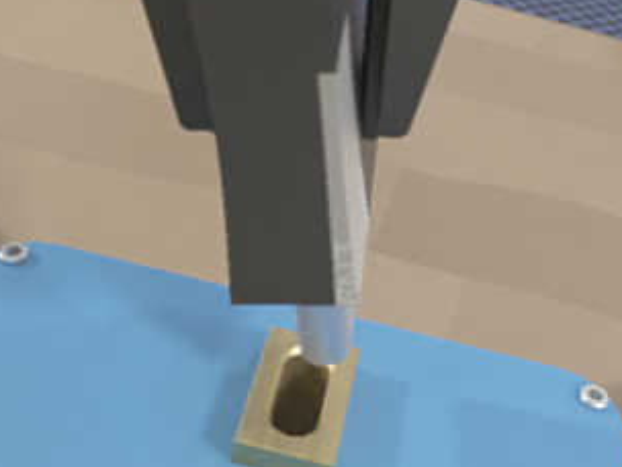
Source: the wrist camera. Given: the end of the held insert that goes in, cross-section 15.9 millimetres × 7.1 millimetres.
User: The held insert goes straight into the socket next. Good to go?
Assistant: No. Swing the held insert's tail end 14° right, pivoting on its tip. Twist it 4° clockwise, as seen from its tail end. Move the held insert 1.9 mm left and 3.9 mm towards the camera. Then slide it straight in.
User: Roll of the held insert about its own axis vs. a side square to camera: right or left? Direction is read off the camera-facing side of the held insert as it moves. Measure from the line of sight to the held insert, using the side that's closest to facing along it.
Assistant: Left
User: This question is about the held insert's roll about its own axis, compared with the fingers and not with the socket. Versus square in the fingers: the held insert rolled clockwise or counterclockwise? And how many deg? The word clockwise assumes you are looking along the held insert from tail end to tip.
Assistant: 7° clockwise
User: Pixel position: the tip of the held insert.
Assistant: x=328, y=328
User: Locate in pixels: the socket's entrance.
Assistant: x=301, y=390
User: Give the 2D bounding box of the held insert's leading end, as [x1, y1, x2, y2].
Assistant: [301, 294, 354, 365]
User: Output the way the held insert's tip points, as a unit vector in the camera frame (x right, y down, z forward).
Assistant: [0.09, 0.78, 0.62]
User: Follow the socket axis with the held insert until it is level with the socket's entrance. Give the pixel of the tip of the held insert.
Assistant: x=318, y=373
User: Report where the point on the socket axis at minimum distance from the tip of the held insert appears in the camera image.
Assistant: x=310, y=345
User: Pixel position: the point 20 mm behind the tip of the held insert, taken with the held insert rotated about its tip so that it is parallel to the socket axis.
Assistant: x=352, y=223
